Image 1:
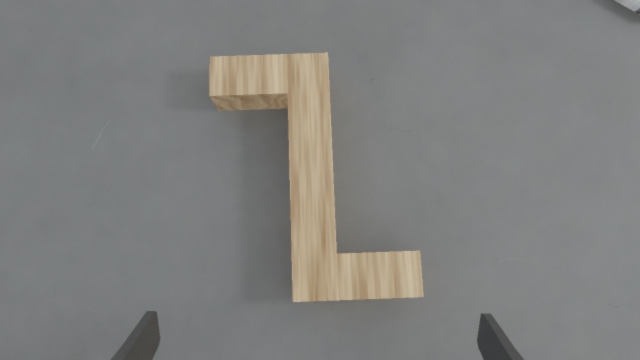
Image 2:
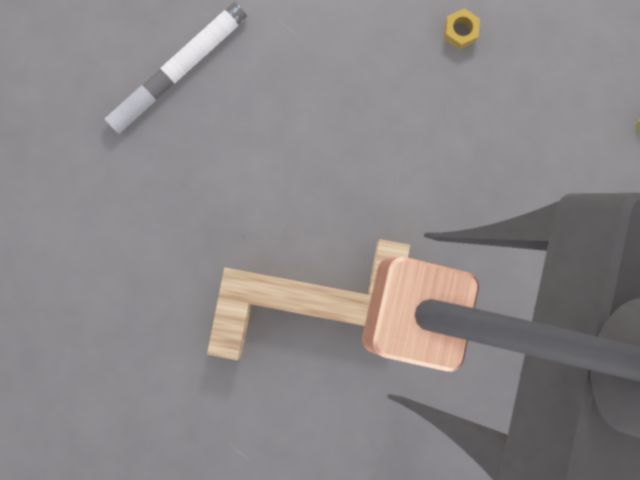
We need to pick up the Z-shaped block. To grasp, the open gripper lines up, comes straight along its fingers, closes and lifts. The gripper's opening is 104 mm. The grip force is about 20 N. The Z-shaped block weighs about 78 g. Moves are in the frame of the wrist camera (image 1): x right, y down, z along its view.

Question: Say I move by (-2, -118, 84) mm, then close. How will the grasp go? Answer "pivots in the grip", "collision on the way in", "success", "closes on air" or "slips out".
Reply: closes on air

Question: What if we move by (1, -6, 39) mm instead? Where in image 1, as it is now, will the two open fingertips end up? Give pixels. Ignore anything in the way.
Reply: (195, 280) and (448, 282)

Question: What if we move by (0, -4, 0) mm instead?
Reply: (158, 311) and (478, 313)

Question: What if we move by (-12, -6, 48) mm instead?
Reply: (170, 275) and (411, 277)

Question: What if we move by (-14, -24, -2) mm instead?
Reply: (111, 251) and (437, 253)
